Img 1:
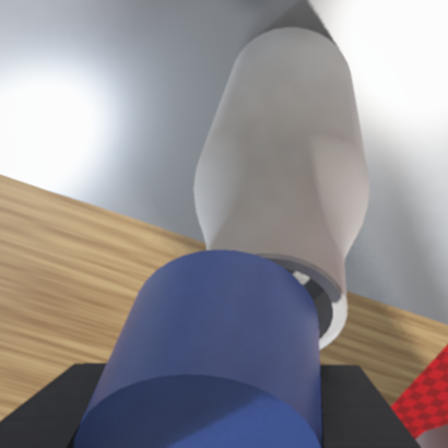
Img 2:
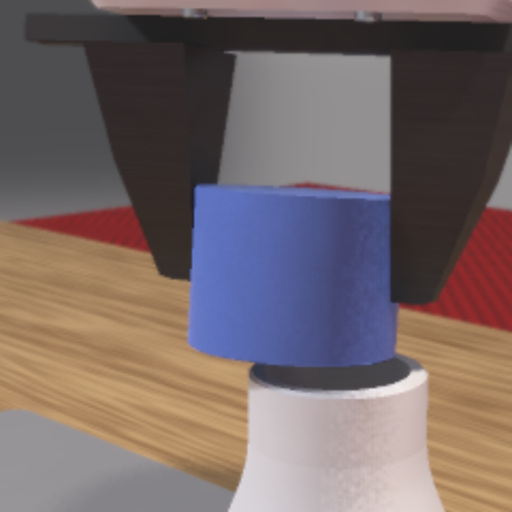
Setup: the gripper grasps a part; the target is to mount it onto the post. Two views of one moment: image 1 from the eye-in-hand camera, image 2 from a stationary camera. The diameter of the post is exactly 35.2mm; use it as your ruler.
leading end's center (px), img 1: [226, 325]
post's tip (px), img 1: [270, 313]
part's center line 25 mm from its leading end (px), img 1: [205, 431]
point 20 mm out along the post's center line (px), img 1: [262, 397]
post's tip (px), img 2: [337, 368]
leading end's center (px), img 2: [291, 347]
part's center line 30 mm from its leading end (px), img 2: [300, 196]
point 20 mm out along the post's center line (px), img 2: [338, 268]
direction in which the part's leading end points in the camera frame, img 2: [-0.06, 1.00, 0.07]
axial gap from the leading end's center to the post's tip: 3.3 mm
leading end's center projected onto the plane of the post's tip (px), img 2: [291, 363]
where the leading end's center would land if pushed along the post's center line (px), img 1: [228, 313]
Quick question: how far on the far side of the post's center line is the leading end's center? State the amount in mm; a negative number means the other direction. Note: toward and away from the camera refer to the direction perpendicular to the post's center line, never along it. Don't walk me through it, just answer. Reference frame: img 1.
1.6
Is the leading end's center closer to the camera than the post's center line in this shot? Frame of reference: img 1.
no
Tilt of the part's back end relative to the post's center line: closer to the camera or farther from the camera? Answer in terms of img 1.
closer
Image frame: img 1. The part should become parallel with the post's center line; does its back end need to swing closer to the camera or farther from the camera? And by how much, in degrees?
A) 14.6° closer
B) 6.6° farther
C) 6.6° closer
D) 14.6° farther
B
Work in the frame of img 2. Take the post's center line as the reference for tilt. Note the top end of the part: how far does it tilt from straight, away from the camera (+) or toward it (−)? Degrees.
5.8°
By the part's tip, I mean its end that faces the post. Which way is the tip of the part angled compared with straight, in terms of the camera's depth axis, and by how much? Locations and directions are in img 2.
Toward the camera, 5.8°
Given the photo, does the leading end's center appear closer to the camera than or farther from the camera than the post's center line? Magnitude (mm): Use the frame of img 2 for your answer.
farther, 3.1 mm
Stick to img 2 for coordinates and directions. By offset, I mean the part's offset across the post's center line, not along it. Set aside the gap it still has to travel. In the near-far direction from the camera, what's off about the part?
It's too far from the camera.
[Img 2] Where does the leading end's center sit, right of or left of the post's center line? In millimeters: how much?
left, 9.1 mm
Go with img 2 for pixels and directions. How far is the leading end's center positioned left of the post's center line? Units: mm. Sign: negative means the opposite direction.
9.1
